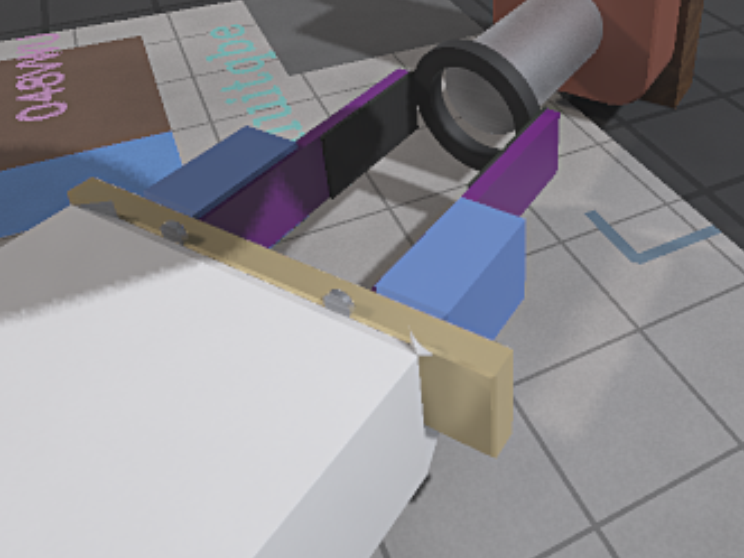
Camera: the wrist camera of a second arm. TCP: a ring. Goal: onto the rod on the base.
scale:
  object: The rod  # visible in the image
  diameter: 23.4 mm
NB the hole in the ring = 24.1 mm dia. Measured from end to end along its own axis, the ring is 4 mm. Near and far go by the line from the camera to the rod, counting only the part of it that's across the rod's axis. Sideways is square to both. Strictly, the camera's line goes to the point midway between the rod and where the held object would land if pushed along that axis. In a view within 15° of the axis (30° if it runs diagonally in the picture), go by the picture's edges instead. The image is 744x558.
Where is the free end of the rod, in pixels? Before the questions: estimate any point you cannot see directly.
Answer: (486, 92)
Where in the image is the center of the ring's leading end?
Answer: (482, 104)
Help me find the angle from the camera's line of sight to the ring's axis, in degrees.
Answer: 50°
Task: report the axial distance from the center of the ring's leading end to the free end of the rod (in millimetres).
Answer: 8 mm
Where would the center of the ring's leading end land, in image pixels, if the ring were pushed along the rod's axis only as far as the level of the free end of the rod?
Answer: (499, 89)
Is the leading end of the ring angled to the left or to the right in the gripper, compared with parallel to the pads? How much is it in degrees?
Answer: Hard to tell from this view: probably between 21° left and 10° right. A closer look or another angle would help.
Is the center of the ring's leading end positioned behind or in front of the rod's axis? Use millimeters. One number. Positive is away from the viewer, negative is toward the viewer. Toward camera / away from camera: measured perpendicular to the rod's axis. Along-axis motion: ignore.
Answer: -4
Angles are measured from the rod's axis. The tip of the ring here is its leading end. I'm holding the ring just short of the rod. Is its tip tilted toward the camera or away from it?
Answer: Toward the camera.
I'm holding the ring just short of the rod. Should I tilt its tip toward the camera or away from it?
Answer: Away from the camera.
